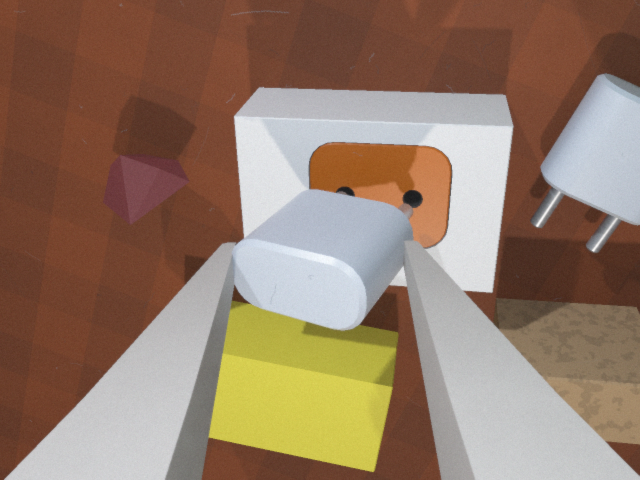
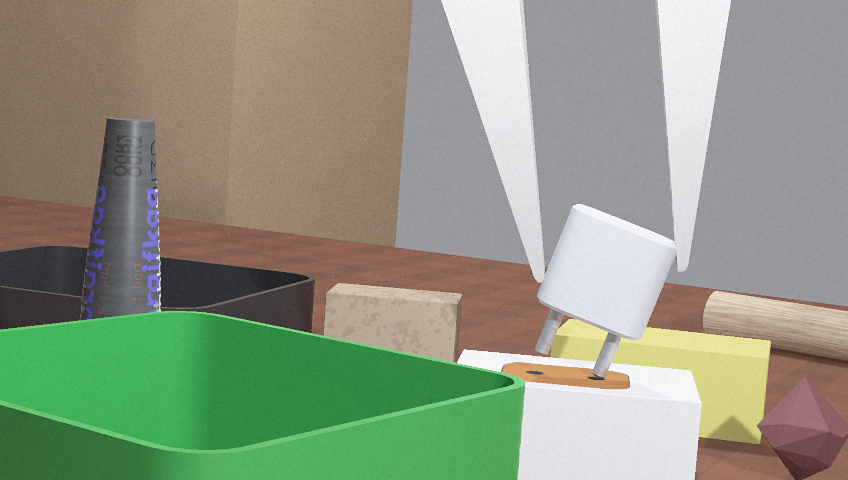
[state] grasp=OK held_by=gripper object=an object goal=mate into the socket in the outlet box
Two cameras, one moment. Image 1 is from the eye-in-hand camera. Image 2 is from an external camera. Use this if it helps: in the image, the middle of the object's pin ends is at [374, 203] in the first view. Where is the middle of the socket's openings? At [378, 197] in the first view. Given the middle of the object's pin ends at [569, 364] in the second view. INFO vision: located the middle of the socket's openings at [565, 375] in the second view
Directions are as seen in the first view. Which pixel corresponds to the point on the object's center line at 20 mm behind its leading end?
[343, 234]
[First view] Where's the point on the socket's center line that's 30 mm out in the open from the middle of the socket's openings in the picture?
[367, 249]
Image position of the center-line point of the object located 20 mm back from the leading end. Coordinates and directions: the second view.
[593, 305]
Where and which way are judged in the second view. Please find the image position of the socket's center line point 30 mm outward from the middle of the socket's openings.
[573, 279]
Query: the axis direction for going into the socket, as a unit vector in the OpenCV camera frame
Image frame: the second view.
[-0.07, 0.99, 0.11]
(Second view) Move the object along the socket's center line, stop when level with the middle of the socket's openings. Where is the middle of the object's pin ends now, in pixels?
[568, 375]
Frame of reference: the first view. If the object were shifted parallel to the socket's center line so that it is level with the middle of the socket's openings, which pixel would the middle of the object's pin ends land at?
[375, 198]
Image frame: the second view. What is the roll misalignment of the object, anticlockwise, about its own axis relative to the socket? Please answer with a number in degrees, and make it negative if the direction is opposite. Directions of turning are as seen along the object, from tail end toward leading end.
0
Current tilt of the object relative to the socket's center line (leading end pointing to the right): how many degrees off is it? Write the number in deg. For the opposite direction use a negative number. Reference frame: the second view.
-17
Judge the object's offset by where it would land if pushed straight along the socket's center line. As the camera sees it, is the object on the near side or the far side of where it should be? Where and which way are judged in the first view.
the far side
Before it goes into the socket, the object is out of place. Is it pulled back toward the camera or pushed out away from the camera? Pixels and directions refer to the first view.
Pushed out
